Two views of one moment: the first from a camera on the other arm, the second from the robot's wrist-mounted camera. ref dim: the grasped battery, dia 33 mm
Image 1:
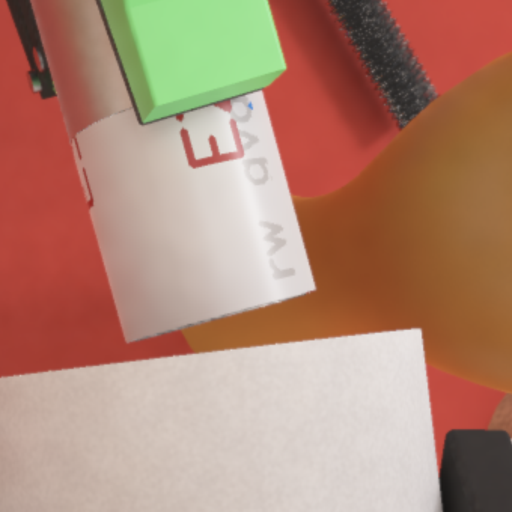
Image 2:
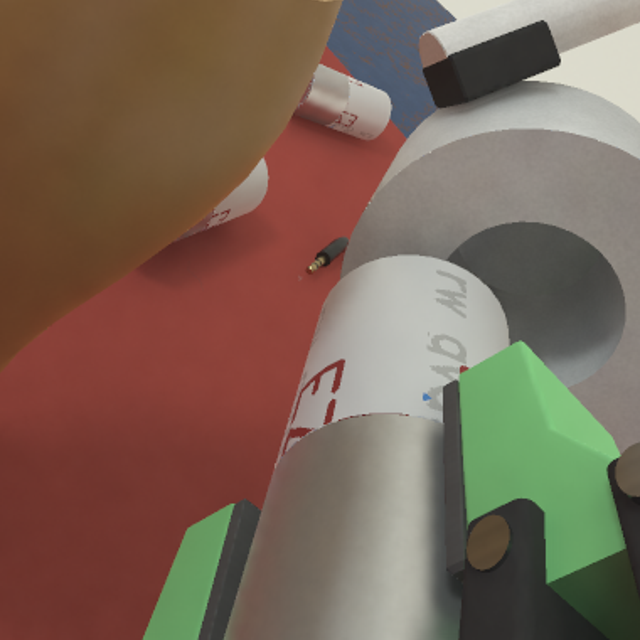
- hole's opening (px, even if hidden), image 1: (195, 355)
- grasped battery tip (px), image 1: (221, 318)
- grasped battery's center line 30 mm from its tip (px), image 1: (173, 144)
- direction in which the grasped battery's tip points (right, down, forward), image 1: [0.27, 0.96, 0.04]
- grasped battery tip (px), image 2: (413, 334)
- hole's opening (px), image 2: (527, 310)
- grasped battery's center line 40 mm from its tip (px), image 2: (390, 552)
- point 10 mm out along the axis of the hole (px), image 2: (527, 342)
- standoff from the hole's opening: 5.9 mm
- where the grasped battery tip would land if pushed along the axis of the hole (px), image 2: (418, 316)
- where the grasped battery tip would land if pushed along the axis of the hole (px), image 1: (225, 353)
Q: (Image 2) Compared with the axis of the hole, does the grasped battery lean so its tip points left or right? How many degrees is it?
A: left, 6 degrees
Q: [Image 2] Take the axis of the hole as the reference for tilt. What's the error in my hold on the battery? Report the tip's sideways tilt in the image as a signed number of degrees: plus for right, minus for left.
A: -6°
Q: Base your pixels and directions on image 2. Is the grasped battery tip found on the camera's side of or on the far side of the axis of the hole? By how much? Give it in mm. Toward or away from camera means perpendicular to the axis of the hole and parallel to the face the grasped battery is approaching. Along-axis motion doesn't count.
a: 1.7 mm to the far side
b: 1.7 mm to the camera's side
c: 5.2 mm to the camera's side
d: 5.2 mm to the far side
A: d
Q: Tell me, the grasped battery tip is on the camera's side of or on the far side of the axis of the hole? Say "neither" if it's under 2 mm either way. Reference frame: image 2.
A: far side
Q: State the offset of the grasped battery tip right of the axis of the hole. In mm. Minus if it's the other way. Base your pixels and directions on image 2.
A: -19.1
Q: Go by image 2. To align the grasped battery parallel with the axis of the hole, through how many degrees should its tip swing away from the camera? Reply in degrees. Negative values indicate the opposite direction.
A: +7
